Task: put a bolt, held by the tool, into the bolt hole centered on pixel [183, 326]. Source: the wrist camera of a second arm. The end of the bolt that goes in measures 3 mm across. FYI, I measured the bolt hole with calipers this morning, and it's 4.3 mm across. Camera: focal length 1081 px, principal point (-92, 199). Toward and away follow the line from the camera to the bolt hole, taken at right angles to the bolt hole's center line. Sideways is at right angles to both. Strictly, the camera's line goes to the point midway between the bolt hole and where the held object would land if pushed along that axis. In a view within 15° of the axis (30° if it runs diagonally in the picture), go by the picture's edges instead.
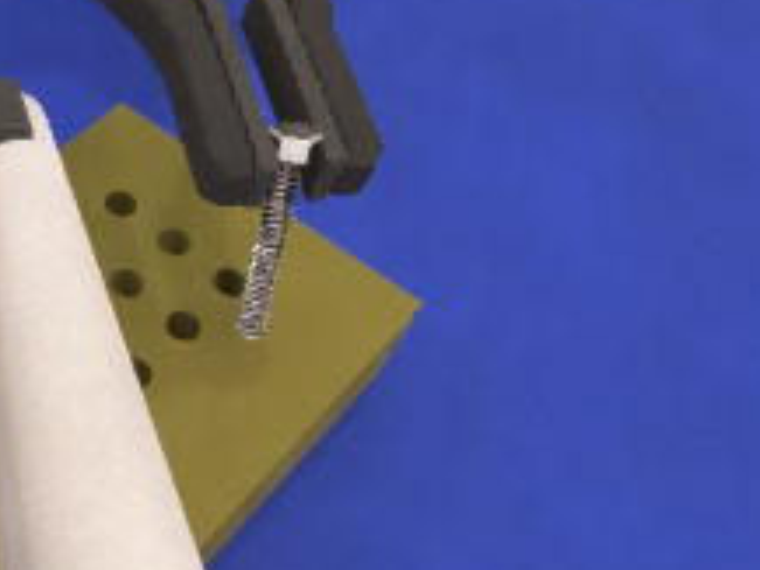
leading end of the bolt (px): (249, 331)
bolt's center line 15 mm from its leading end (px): (276, 215)
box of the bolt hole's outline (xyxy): [164, 311, 201, 341]
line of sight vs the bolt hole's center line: 36°
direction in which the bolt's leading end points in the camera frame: [-0.04, 0.88, 0.48]
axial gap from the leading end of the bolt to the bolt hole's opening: 5.7 mm
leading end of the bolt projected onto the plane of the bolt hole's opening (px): (237, 358)

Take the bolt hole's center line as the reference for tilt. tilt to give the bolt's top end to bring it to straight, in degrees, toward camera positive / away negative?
+20°

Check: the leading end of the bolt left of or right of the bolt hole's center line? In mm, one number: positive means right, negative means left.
7.0

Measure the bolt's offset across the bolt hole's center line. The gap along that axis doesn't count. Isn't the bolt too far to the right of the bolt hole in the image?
Yes

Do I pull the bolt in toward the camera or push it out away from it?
Push it out away from the camera, 1.3 mm.

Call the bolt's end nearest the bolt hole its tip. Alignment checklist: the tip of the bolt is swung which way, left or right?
right
